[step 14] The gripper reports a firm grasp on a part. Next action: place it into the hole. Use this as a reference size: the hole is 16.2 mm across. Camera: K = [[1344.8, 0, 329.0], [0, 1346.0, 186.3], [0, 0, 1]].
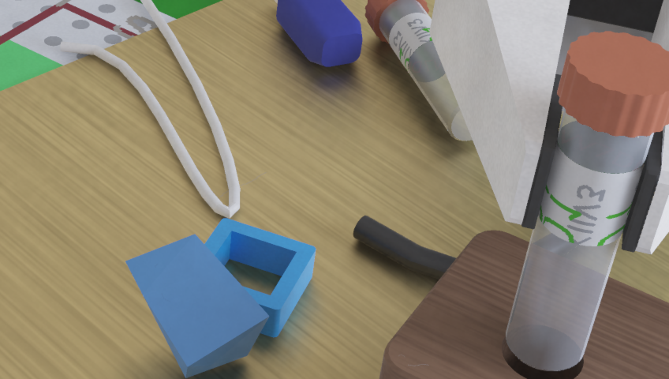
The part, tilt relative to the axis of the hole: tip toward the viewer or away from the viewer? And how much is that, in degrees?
0°

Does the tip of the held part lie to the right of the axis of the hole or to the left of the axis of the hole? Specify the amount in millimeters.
0.2 mm left
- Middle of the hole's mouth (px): (542, 353)
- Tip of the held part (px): (543, 345)
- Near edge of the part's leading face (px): (537, 368)
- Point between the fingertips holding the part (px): (588, 201)
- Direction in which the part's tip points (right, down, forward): [-0.11, 0.78, 0.61]
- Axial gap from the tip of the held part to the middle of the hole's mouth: 2.3 mm
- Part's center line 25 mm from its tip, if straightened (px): (572, 248)
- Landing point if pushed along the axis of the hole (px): (541, 353)
